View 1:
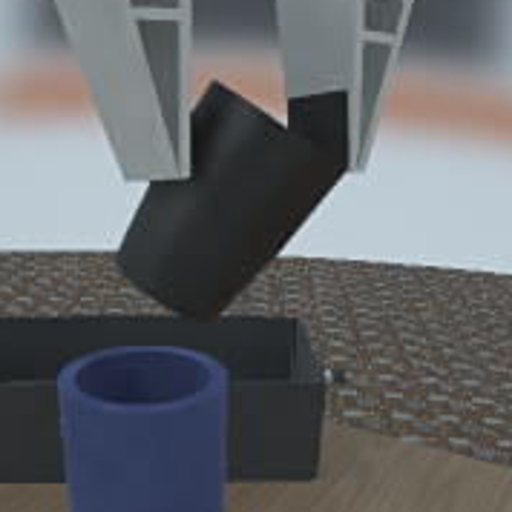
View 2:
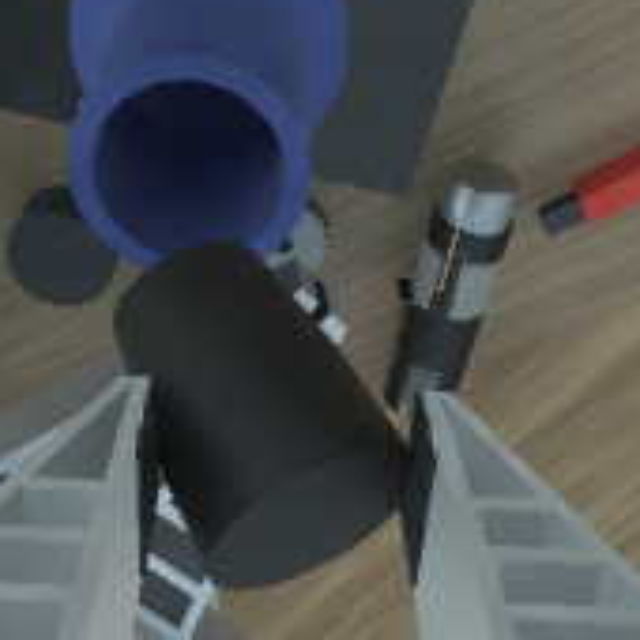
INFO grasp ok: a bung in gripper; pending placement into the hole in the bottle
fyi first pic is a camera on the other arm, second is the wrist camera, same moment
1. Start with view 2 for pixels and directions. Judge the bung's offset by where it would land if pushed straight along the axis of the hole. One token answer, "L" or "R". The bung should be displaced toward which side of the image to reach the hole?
L
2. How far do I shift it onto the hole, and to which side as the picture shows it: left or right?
2.2 mm to the left
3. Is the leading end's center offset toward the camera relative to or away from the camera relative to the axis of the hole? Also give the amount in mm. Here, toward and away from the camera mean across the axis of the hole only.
away, 6.7 mm
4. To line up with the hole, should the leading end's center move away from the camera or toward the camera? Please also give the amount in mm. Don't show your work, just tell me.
toward, 6.7 mm
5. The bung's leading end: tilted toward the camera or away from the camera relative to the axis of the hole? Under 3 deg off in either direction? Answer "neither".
toward
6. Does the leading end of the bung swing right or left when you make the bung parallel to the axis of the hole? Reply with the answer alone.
right
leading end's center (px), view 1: (165, 287)
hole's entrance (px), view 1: (142, 375)
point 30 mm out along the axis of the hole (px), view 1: (140, 214)
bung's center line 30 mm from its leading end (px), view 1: (269, 138)
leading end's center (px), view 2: (190, 302)
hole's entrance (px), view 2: (189, 175)
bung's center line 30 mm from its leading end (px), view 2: (302, 501)
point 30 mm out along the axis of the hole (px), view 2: (169, 307)
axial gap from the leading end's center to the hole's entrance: 18.5 mm
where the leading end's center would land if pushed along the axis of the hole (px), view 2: (200, 223)
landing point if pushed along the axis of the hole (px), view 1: (166, 387)
